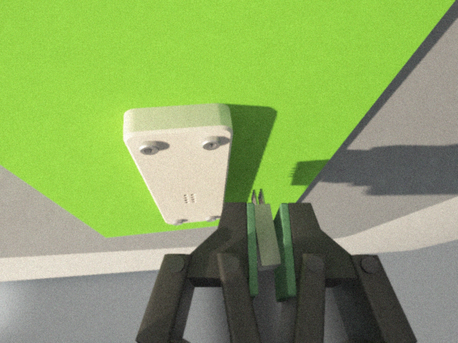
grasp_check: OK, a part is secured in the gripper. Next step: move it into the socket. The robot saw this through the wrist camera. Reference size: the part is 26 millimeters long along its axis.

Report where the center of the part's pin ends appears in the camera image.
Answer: [256, 193]
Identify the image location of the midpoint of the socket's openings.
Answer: [190, 198]
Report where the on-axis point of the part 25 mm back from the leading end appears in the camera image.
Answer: [268, 264]
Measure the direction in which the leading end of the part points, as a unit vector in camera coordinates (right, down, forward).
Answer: [-0.12, -0.90, 0.41]
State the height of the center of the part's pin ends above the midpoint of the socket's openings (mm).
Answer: 1.6 mm
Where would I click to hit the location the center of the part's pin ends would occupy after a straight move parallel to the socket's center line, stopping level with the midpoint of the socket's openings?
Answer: [255, 189]
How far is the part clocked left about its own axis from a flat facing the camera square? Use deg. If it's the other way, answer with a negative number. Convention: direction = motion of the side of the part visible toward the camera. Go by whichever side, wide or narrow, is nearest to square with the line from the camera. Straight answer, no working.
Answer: -9
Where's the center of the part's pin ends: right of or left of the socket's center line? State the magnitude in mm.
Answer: Right, 24.2 mm
